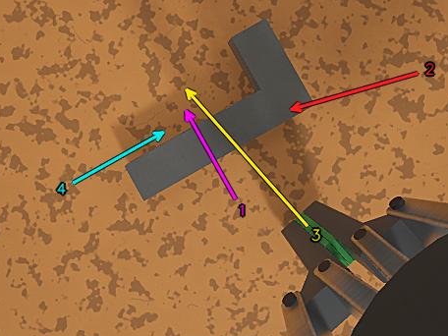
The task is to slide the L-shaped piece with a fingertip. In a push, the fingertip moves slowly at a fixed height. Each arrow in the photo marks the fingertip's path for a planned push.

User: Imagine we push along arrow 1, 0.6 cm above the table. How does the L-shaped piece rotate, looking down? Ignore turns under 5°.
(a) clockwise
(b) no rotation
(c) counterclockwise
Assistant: a
